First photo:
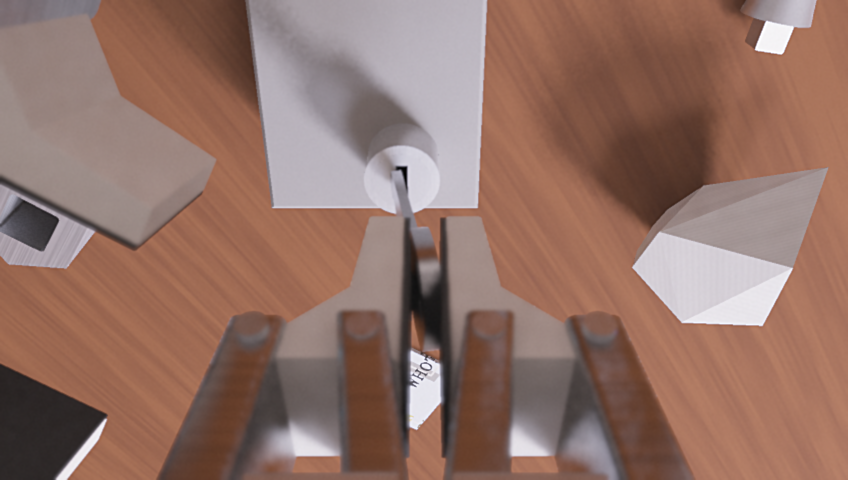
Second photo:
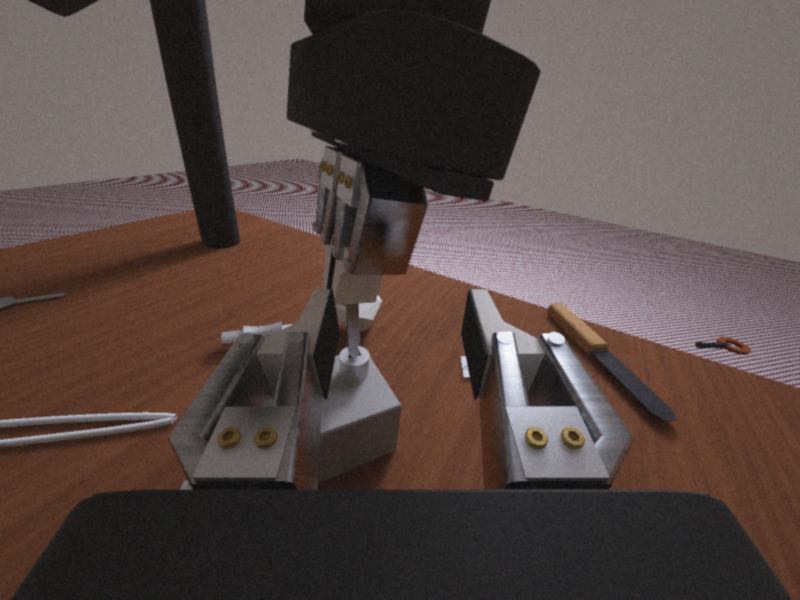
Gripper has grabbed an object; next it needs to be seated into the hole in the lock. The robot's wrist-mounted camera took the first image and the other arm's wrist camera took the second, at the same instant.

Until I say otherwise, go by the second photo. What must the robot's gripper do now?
Swing the object's tail end 3° right and 8° closer to the camera, pivoting on its tip. Move the object 2 mm farther from the camera. Then guide it straight in.
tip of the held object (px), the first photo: (394, 179)
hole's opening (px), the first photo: (401, 180)
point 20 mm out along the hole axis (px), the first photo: (399, 225)
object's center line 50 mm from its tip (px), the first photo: (431, 313)
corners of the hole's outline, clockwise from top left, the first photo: (395, 165), (407, 165), (408, 196), (395, 196)
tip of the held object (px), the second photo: (354, 356)
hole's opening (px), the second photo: (354, 355)
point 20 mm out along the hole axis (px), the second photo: (355, 327)
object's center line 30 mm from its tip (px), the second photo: (352, 309)
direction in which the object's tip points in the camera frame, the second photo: [-0.02, 0.92, 0.40]
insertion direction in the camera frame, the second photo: [-0.09, 0.85, 0.52]
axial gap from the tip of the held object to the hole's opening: 0 mm
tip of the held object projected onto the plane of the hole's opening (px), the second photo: (354, 357)
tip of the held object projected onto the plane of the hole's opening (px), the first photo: (394, 178)
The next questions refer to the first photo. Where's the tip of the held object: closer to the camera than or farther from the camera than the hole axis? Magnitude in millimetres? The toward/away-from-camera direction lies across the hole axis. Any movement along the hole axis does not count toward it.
0 mm
